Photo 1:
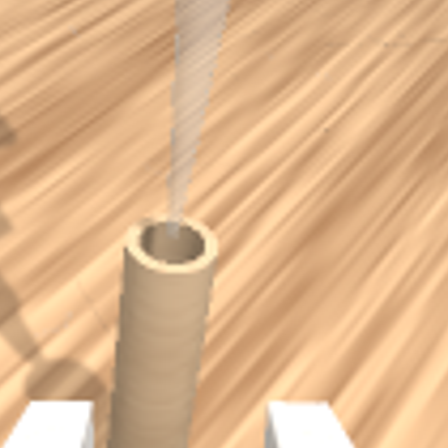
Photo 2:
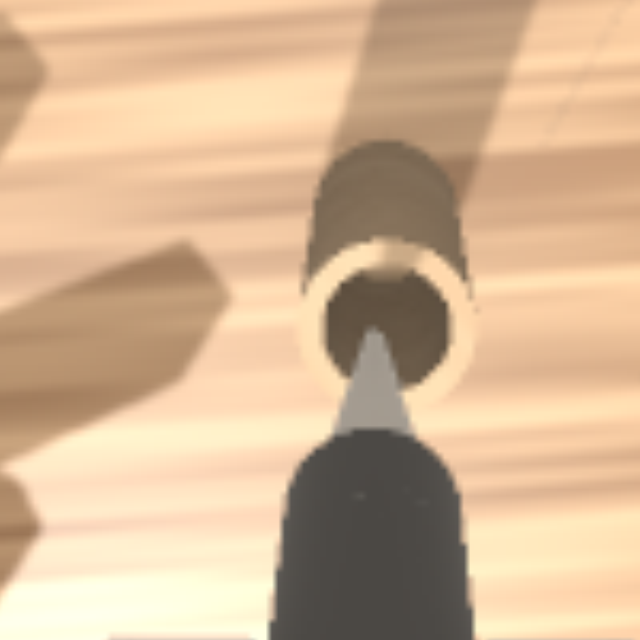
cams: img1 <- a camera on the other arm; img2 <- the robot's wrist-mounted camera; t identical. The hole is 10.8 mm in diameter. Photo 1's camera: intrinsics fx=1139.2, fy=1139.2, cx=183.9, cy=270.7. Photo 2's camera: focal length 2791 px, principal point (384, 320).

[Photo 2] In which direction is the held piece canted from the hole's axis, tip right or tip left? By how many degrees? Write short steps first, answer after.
Tip at (374, 339)
50 mm back along its center line: (372, 508)
If it were straight, that would be at (372, 500)
The difference has a component of 0.0 px right
At about 15.59 px/mm, that's 0.0 / 15.59 = 0.0 mm
Its tail end leans asin(0.0 / 50) = 0° that way
=> 0 degrees
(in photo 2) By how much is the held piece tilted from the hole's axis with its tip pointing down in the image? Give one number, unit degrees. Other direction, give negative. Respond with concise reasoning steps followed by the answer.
Tip at (374, 339)
50 mm back along its center line: (372, 508)
If it were straight, that would be at (372, 500)
The difference has a component of 7.9 px down in the image
At about 15.07 px/mm, that's 7.9 / 15.07 = 0.5 mm
Its tail end leans asin(0.5 / 50) = 1° that way, so its tip points up in the image
=> -1
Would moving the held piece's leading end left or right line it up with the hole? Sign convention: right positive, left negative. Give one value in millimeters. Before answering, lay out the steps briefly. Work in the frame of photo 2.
Tip at (374, 339), hole at (386, 328)
Gap along the axis ≈ 2.5 mm
Pushed straight in, it lands at (374, 333)
Its miss has a component of 12.6 px left
Scale that way ≈ 12.12 px/mm
Offset = 12.6 / 12.12 = 1.0 mm
=> 1.0
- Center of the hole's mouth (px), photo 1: (172, 242)
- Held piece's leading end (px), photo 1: (171, 234)
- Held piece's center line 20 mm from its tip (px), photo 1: (186, 127)
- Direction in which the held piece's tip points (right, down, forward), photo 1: [-0.11, 0.76, 0.65]
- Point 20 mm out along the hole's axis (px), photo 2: (387, 382)
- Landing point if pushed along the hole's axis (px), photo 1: (170, 246)
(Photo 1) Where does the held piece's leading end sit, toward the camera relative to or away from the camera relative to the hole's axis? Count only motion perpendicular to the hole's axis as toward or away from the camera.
Toward
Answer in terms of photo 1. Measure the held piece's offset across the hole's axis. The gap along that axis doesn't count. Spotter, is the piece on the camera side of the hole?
Yes
